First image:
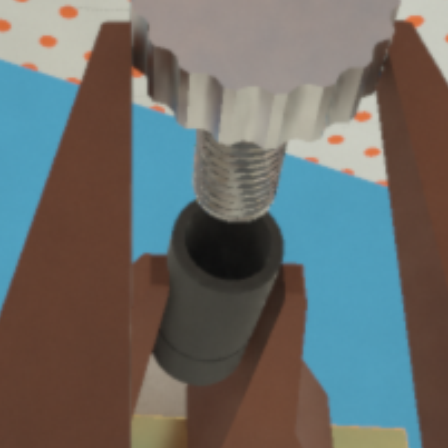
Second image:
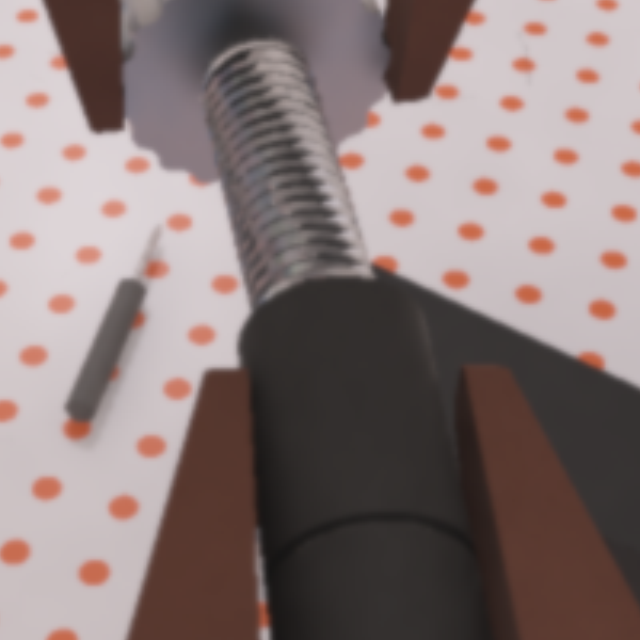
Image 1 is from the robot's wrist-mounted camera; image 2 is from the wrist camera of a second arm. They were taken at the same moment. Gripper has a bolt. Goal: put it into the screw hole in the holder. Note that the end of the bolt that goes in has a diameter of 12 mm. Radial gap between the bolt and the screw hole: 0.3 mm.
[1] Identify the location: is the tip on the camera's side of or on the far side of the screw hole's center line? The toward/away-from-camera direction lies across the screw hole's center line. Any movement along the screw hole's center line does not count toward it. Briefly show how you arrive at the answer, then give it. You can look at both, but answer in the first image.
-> The first image: tip at (234, 186), screw hole at (228, 240)
The second image: tip at (318, 316), screw hole at (331, 338)
Let g be the gap along the axis, d the offset away from the first image's camera, and s the offset to the right in the first image
s ≈ -1.4 mm
In the first image it looks 7.3 mm out along the axis: 0.5 g + 0.87 d + 0.01 s = 7.3
In the second image it looks 2.1 mm out along the axis: 0.75 g - 0.65 d + 0.09 s = 2.1
Solving: g = 6.8 mm, d = 4.5 mm
Answer: far side
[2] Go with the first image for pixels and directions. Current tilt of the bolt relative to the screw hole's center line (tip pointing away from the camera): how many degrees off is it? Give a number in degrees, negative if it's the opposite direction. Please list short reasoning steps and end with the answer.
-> Tip at (234, 186)
30 mm back along its center line: (253, 56)
If it were straight, that would be at (274, 54)
The difference has a component of 7.7 px towards the camera
At about 6.59 px/mm, that's 7.7 / 6.59 = 1.2 mm
Its tail end leans asin(1.2 / 30) = 2° that way, so its tip points away from the camera
Answer: 2
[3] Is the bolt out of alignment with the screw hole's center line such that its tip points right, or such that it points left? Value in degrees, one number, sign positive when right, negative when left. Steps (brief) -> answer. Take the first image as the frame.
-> Tip at (234, 186)
30 mm back along its center line: (253, 56)
If it were straight, that would be at (274, 54)
The difference has a component of 19.5 px left
At about 8.64 px/mm, that's 19.5 / 8.64 = 2.3 mm
Its tail end leans asin(2.3 / 30) = 4° that way, so its tip points right
Answer: 4
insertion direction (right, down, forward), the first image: [-0.09, 0.61, 0.79]
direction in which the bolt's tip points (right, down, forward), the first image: [0.00, 0.60, 0.80]
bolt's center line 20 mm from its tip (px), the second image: (278, 166)
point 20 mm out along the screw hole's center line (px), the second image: (305, 178)
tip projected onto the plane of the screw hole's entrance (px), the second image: (327, 374)
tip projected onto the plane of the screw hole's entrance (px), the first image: (226, 211)
